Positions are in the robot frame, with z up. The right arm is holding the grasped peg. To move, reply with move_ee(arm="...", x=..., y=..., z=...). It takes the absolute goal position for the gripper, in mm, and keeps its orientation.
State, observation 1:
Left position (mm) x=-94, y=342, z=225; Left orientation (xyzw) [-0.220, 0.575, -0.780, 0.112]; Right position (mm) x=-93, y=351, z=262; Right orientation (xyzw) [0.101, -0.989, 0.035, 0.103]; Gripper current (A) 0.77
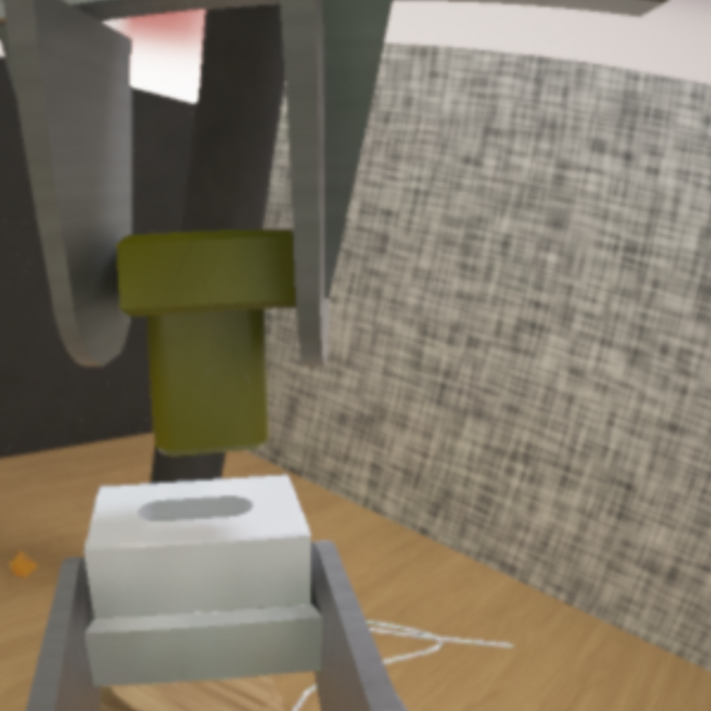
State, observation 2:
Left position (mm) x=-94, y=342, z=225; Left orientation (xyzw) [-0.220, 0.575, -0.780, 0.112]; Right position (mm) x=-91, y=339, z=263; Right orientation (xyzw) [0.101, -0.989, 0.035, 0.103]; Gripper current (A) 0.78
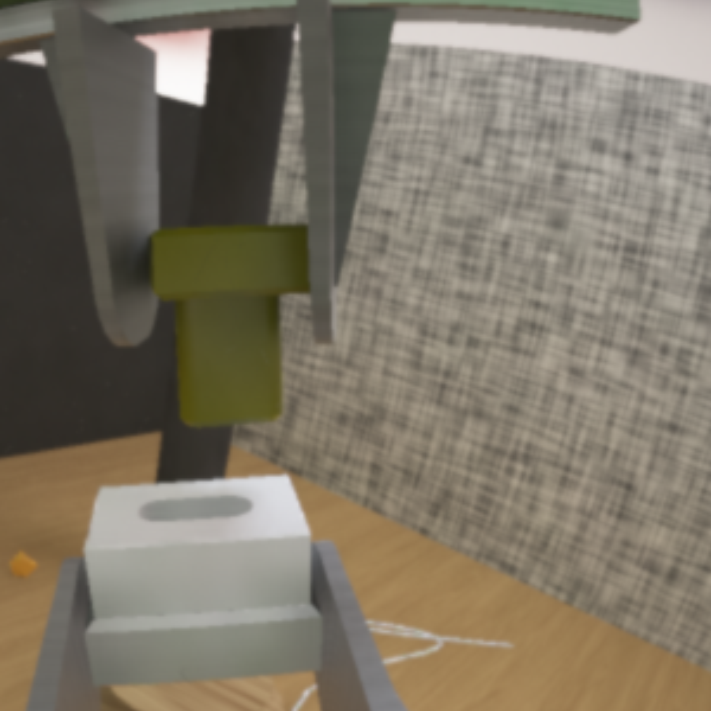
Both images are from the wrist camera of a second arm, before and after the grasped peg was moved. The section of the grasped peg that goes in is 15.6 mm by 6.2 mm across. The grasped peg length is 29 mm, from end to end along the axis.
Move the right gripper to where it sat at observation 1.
move_ee(arm="right", x=-93, y=351, z=262)
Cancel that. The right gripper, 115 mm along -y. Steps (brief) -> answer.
Now at x=-91, y=339, z=263
Move by x=0, y=-115, z=0
x: -91 + 0 = -91
y: 339 - 115 = 224
z: 263 + 0 = 263
Final answer: move_ee(arm="right", x=-91, y=224, z=263)
